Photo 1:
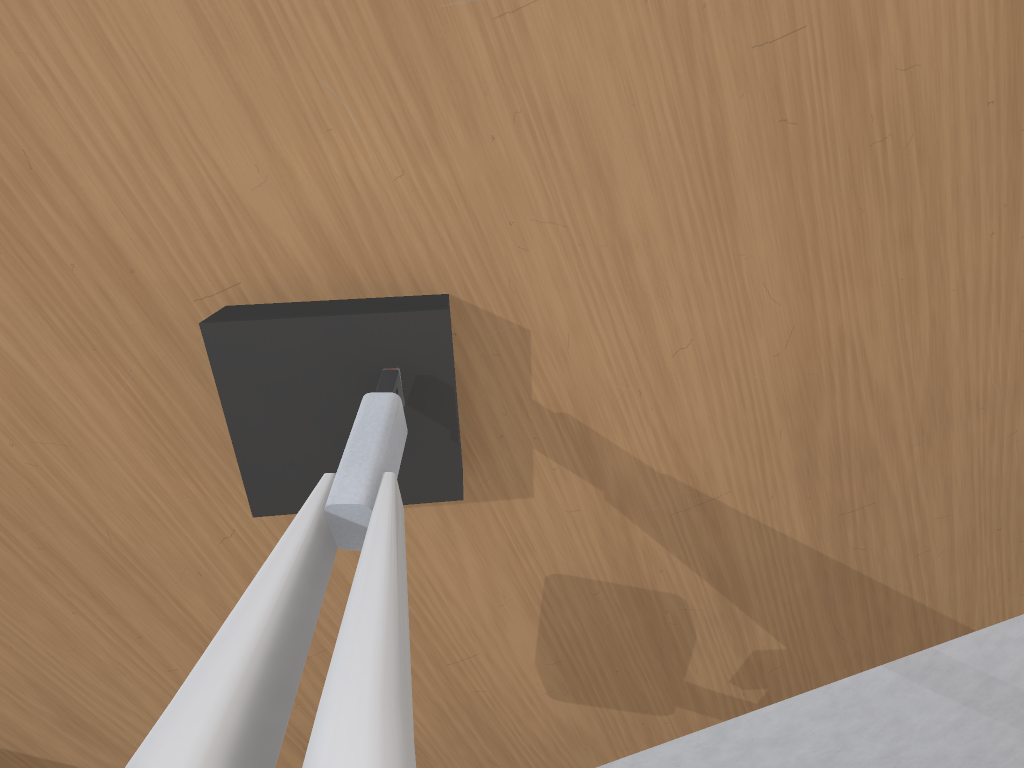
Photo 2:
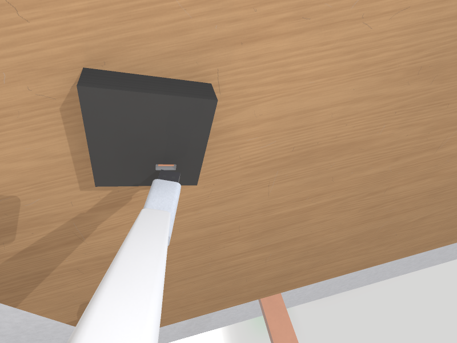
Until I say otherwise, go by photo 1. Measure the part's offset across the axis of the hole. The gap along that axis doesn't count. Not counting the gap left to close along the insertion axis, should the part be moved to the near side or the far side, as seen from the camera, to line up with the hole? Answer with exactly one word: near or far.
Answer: far
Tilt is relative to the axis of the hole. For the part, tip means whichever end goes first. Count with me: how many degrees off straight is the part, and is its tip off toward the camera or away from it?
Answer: 16 degrees, toward the camera.
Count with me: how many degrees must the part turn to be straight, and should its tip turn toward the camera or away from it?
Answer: 16 degrees, away from the camera.
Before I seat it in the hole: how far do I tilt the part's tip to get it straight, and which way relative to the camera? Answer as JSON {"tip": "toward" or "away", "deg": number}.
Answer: {"tip": "away", "deg": 16}
